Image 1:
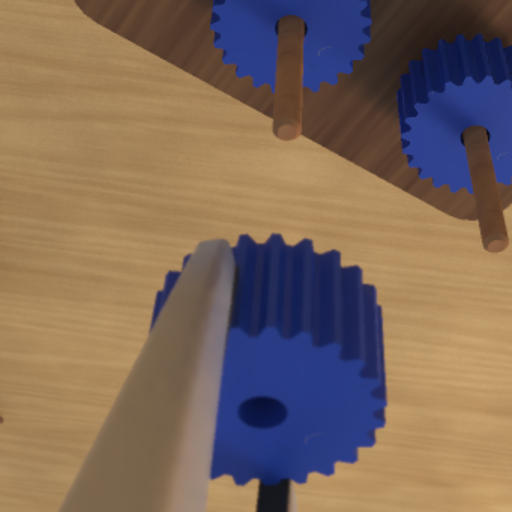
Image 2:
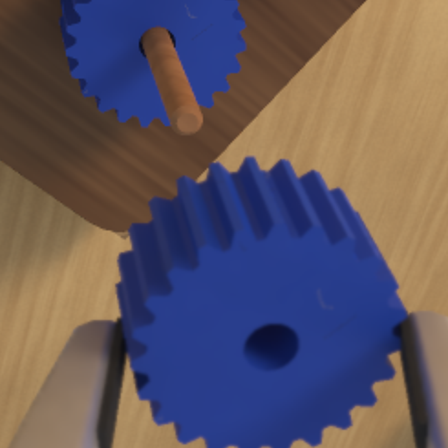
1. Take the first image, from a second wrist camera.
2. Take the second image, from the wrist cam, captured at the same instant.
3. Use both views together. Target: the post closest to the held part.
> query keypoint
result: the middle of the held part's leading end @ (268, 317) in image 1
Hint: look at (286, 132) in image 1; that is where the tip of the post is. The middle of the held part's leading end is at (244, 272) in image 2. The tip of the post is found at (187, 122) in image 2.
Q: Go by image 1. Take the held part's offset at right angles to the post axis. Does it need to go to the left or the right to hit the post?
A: right
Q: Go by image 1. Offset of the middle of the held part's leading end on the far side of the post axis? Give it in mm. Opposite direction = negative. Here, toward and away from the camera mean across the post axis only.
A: 0.8
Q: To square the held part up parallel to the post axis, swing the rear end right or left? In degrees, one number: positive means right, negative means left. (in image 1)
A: 0
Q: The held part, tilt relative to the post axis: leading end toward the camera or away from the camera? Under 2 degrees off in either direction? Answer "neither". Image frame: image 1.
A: neither
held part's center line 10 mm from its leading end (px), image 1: (265, 371)
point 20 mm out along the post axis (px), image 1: (283, 207)
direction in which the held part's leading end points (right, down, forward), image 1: [-0.02, -0.60, 0.80]
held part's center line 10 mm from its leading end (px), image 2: (259, 314)
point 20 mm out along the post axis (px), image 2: (209, 179)
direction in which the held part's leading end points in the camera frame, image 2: [-0.21, -0.45, 0.87]
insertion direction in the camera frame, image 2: [-0.21, -0.44, 0.87]
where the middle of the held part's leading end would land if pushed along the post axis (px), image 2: (190, 132)
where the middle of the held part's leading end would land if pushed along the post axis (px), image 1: (278, 135)
